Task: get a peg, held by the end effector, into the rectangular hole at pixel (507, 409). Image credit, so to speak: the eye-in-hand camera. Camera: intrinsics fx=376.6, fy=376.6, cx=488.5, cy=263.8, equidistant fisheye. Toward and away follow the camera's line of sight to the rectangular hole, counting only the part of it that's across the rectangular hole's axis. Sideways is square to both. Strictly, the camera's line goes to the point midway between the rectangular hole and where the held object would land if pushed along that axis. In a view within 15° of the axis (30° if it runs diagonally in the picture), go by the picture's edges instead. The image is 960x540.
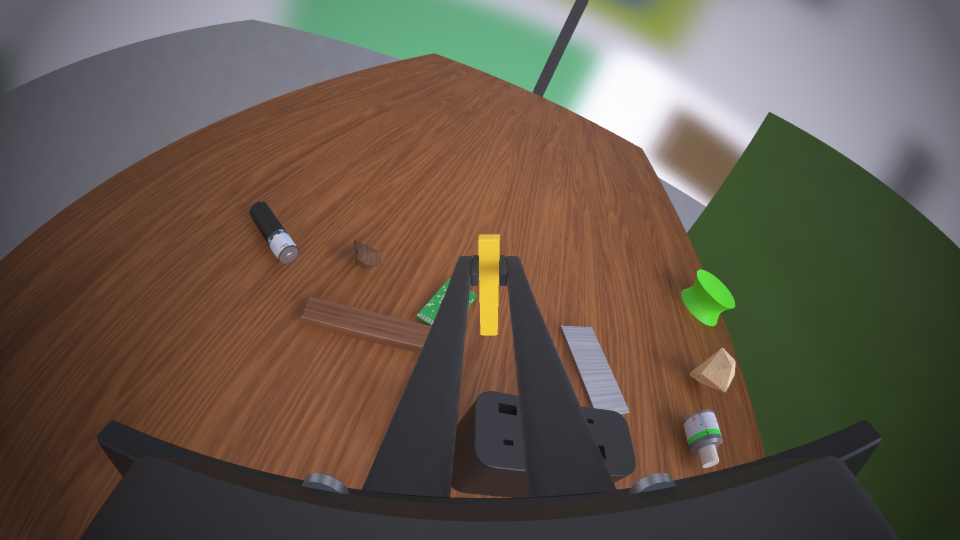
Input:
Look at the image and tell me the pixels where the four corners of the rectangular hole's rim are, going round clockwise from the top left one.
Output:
(498, 402), (516, 405), (517, 415), (498, 412)
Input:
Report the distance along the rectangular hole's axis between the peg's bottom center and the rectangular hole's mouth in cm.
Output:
1.17 cm
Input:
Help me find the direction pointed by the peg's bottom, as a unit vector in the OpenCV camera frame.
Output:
[0.00, 0.79, 0.61]
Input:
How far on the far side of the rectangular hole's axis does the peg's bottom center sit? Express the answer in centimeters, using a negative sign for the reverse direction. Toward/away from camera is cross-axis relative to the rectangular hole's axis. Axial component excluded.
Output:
1.89
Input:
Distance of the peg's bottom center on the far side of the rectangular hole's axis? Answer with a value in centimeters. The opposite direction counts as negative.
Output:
1.89
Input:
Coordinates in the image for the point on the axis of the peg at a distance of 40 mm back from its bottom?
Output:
(489, 257)
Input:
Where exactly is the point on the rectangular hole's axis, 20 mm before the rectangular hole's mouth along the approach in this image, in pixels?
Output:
(528, 385)
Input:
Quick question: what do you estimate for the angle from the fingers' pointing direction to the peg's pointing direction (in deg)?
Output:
74°
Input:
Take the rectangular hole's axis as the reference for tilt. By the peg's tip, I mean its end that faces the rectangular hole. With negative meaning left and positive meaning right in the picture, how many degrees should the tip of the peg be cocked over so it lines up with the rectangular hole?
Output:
-19°
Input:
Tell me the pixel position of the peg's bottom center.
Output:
(489, 332)
